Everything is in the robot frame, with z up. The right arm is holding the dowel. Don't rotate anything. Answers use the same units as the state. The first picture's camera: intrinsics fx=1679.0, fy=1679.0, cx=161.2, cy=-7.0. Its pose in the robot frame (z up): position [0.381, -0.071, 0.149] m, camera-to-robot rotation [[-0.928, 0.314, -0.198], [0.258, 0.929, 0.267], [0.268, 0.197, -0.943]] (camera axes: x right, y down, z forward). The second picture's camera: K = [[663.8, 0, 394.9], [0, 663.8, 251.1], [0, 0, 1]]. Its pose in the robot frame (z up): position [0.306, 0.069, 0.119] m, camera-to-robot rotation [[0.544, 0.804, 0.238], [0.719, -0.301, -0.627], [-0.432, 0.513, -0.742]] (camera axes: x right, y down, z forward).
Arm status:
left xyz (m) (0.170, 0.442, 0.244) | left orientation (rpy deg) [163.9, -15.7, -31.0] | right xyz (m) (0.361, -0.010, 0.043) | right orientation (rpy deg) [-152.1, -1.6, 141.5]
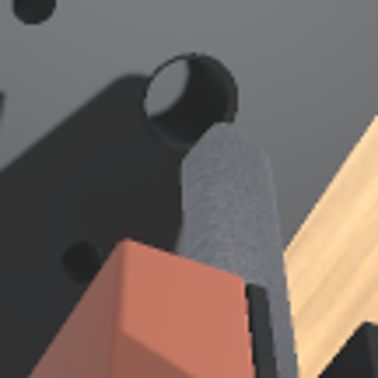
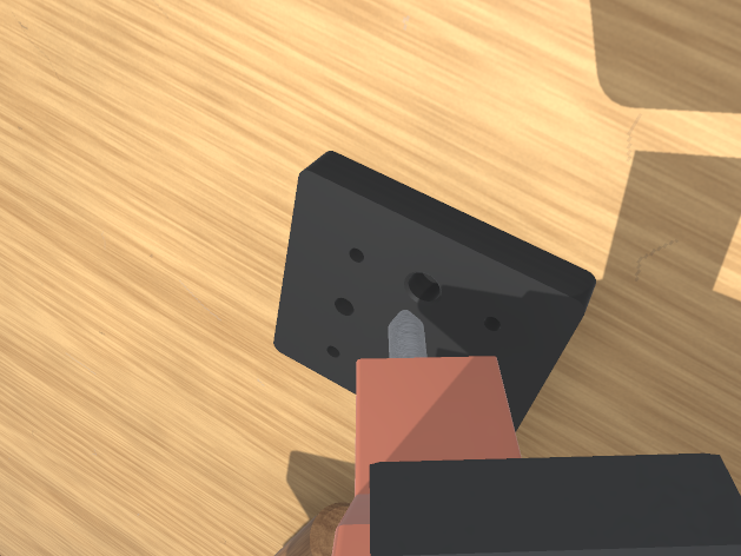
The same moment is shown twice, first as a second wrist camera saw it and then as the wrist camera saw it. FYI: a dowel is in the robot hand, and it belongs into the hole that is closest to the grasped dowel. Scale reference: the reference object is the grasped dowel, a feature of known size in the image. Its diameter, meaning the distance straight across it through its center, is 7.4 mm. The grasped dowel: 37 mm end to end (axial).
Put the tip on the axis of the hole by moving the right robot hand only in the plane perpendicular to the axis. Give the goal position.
(0.361, -0.010, 0.043)

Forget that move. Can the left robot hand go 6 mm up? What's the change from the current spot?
(0.000, 0.000, 0.006)
